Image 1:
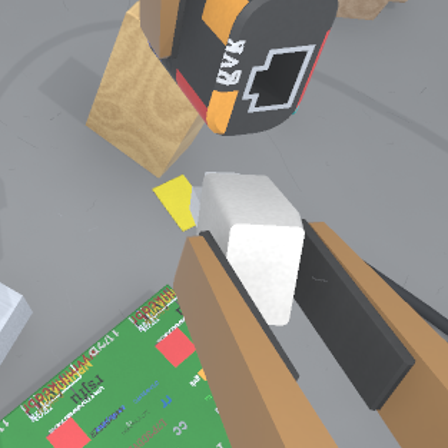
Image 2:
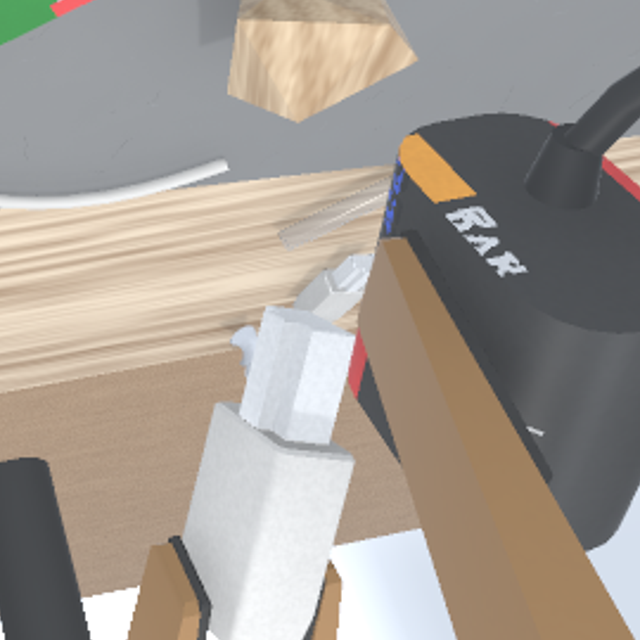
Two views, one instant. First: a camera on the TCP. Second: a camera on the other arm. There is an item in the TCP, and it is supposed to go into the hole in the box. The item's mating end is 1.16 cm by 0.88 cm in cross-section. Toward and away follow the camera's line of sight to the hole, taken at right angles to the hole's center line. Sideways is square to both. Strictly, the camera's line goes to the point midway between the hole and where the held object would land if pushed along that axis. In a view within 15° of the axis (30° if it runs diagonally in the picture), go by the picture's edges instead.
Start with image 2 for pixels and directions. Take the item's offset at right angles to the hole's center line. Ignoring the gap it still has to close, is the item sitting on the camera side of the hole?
No

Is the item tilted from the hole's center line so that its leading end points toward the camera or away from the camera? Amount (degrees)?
Away, 33°

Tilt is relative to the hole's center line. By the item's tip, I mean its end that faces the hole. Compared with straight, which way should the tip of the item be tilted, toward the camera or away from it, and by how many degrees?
Toward the camera, 33°
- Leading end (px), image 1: (218, 198)
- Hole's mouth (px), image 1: (280, 79)
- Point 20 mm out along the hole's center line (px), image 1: (338, 141)
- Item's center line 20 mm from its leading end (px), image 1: (234, 228)
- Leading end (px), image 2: (310, 319)
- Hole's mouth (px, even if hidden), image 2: (480, 421)
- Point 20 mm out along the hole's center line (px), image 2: (443, 529)
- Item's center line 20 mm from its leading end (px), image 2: (274, 462)
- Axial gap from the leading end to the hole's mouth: 5.0 mm
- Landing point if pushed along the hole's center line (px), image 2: (316, 291)
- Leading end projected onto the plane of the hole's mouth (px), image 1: (208, 183)

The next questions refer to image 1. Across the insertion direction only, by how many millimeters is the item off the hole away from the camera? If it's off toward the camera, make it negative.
+13.6 mm
